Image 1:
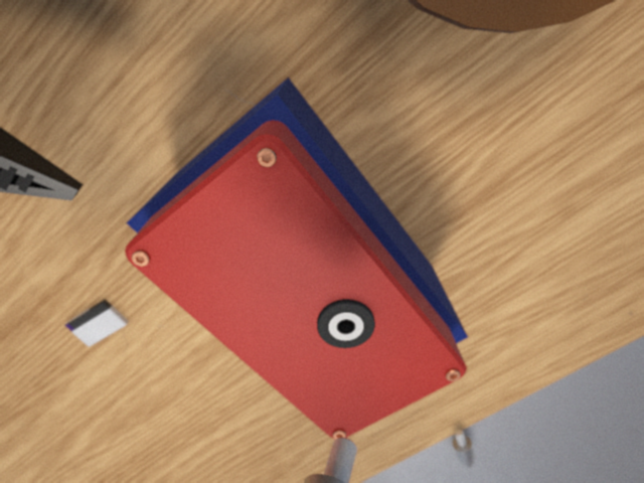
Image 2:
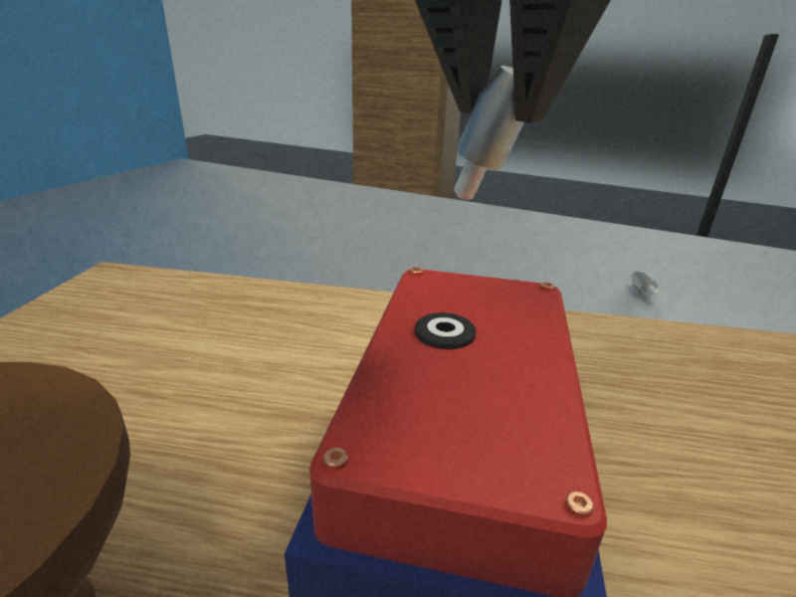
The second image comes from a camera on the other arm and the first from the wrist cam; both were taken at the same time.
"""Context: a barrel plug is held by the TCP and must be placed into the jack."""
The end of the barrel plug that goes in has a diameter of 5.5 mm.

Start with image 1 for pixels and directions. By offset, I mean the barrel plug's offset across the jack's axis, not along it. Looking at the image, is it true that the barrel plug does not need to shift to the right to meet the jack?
No
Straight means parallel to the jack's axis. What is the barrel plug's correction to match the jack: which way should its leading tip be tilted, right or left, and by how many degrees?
Left, 19 degrees
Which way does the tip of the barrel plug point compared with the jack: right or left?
Right
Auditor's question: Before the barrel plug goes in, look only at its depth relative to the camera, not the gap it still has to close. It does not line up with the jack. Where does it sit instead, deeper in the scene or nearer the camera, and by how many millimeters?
Nearer the camera, 1.5 mm
